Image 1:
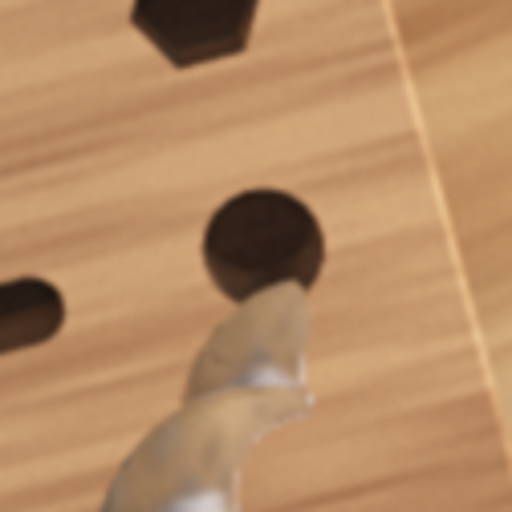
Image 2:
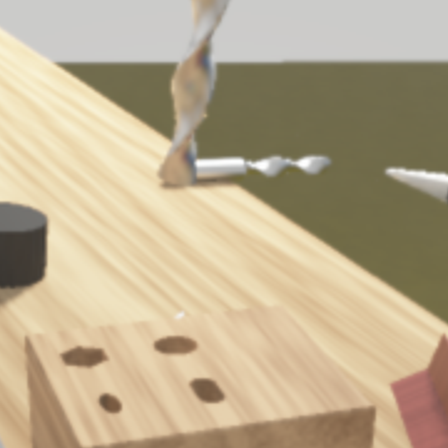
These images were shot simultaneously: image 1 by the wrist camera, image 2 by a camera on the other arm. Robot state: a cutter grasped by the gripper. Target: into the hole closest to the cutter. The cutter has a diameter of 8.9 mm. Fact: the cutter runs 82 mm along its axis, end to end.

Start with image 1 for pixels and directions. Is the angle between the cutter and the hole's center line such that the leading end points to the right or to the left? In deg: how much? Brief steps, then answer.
Leading end at (282, 337)
30 mm back along its center line: (185, 498)
If it were straight, that would be at (303, 431)
The difference has a component of 116.7 px to the left
At about 16.28 px/mm, that's 116.7 / 16.28 = 7.2 mm
Its rear end leans asin(7.2 / 30) = 14° that way, so its leading end points to the right
So: right, 14°

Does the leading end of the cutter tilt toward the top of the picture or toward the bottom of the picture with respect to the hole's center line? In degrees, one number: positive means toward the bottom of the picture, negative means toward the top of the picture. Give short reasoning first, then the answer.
Leading end at (282, 337)
30 mm back along its center line: (185, 498)
If it were straight, that would be at (303, 431)
The difference has a component of 72.4 px toward the bottom of the picture
At about 16.02 px/mm, that's 72.4 / 16.02 = 4.5 mm
Its rear end leans asin(4.5 / 30) = 9° that way, so its leading end points toward the top of the picture
So: -9

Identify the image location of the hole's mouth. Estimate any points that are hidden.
(263, 248)

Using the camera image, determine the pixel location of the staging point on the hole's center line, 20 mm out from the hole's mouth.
(272, 288)

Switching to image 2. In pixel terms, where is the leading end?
(175, 179)

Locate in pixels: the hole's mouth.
(175, 345)

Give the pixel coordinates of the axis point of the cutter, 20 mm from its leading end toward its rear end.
(190, 97)

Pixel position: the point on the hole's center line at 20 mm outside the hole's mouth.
(175, 266)

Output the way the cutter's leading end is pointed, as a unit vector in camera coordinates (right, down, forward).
[-0.17, 0.66, 0.73]

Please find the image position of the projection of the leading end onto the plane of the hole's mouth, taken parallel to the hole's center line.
(175, 345)

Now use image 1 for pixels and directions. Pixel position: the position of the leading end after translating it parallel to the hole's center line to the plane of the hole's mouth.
(263, 248)
